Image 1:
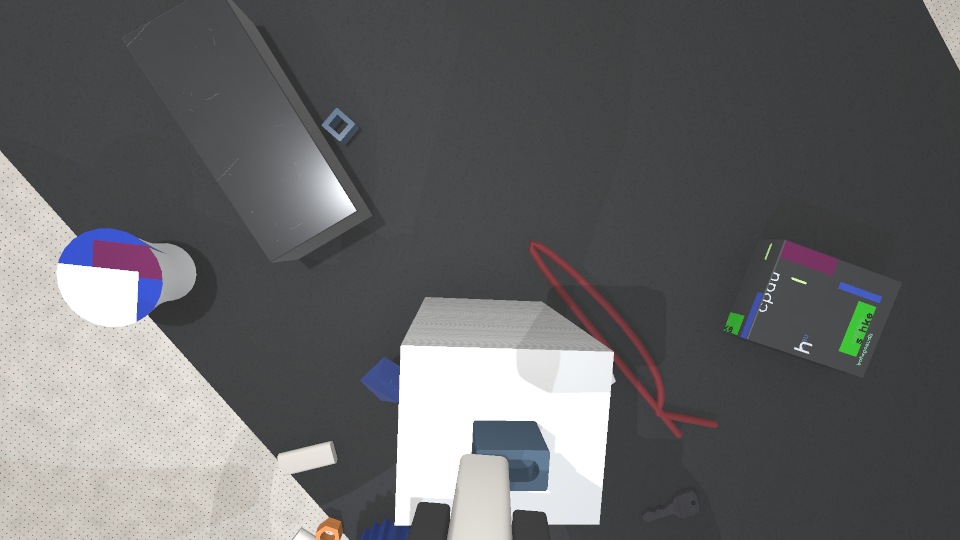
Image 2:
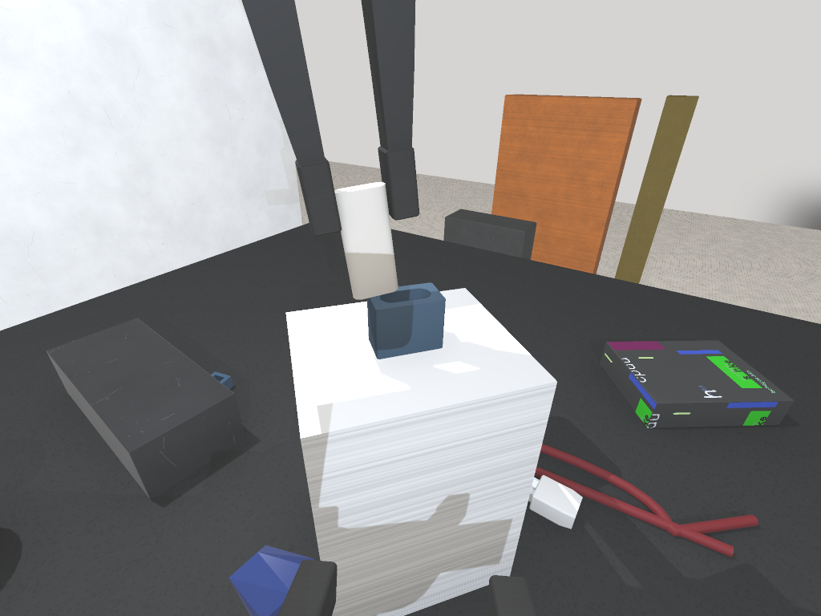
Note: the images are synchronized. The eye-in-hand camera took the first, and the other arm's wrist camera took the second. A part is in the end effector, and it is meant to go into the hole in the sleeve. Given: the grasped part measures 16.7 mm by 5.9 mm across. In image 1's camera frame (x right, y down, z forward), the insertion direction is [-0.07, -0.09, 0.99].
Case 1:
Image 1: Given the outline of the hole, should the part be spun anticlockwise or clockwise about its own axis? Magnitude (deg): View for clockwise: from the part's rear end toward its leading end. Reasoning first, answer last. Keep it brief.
Across its leading end, its midline runs from [460, 461] to [508, 465]
Matched to the hole, that would run from [460, 461] to [508, 465]
So it's rolled about 0°
=> 0°

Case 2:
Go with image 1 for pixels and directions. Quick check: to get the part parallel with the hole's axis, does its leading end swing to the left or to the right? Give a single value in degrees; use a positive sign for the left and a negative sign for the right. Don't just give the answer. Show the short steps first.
Leading end at [484, 463]
30 mm back along its center line: [480, 532]
If it were straight, that would be at [493, 532]
The difference has a component of 12.9 px to the left
At about 3.84 px/mm, that's 12.9 / 3.84 = 3.4 mm
Its rear end leans asin(3.4 / 30) = 7° that way, so its leading end points to the right
=> 7

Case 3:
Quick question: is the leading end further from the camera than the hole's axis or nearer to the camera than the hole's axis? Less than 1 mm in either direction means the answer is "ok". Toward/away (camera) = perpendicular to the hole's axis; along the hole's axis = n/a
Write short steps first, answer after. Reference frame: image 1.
Image 1: leading end at [484, 463], hole at [512, 470]
Image 2: leading end at [375, 292], hole at [405, 295]
Let g be the gap along the axis, d the offset away from image 1's camera, and s the offset to the right in image 1
s ≈ -9.1 mm
In image 1 it looks -4.5 mm out along the axis: 0.57 g + 0.82 d + 0.05 s = -4.5
In image 2 it looks 1.1 mm out along the axis: 0.89 g - 0.39 d + 0.24 s = 1.1
Solving: g = 1.2 mm, d = -5.7 mm
=> nearer

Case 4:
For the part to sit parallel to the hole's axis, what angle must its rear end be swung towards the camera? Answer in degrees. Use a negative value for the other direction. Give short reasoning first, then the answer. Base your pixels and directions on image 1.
Leading end at [484, 463]
30 mm back along its center line: [480, 532]
If it were straight, that would be at [493, 532]
The difference has a component of 2.7 px nearer to the camera
At about 3.53 px/mm, that's 2.7 / 3.53 = 0.8 mm
Its rear end leans asin(0.8 / 30) = 2° that way, so its leading end points further from the camera
=> -2
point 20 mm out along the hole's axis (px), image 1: [523, 513]
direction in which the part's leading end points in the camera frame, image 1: [0.05, -0.08, 1.00]
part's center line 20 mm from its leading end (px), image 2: [367, 240]
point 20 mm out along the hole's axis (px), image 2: [406, 243]
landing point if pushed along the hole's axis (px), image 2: [376, 294]
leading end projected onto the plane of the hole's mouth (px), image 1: [483, 461]
